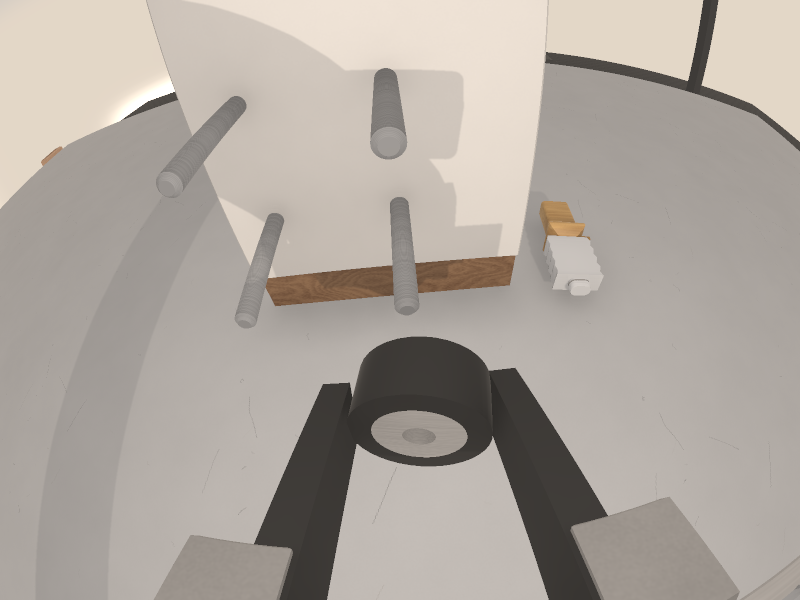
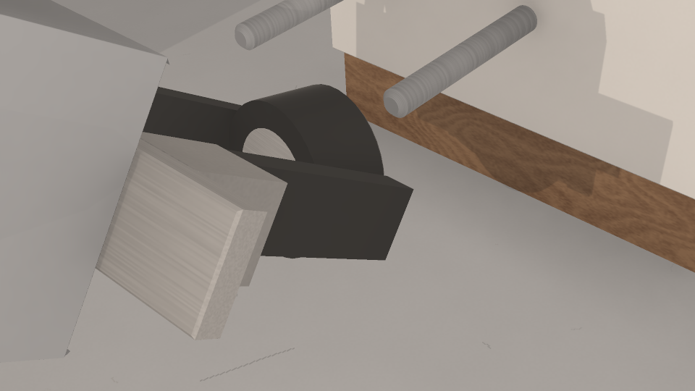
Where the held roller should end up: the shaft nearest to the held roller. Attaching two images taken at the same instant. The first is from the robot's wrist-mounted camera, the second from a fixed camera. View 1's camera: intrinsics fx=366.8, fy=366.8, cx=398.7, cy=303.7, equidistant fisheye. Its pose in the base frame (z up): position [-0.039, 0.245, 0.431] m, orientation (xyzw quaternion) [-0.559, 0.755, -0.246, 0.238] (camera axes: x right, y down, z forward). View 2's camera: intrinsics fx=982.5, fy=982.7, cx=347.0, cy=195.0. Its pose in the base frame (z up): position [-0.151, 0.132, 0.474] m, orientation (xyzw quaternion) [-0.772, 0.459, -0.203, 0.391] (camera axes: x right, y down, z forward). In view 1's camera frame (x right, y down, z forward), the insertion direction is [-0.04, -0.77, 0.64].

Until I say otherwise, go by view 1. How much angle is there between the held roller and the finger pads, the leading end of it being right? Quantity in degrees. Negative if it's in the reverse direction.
+9

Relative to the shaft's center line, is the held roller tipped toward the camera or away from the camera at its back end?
Toward

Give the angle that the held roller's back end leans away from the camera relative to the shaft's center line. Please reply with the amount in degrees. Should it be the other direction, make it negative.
-10

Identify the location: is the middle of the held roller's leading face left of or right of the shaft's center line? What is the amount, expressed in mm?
3.4 mm right

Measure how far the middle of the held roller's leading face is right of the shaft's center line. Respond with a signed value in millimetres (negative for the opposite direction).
+3.4

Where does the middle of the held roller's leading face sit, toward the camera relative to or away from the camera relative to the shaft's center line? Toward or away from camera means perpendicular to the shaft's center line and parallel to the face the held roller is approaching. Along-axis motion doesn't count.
Away

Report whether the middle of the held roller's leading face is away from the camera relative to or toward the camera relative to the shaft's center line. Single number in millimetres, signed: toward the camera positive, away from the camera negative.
-1.5
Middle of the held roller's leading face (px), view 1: (424, 380)
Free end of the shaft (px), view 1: (407, 310)
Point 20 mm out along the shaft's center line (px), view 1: (411, 365)
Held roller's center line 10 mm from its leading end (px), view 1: (421, 409)
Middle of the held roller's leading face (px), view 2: (335, 160)
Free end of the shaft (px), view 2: (391, 106)
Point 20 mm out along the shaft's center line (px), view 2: (336, 141)
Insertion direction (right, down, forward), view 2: [0.68, -0.48, 0.56]
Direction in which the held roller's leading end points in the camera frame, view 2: [0.77, -0.27, 0.57]
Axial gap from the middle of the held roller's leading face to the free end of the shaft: 24.2 mm
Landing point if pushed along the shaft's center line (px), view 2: (401, 116)
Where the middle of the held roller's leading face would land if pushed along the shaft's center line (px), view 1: (418, 312)
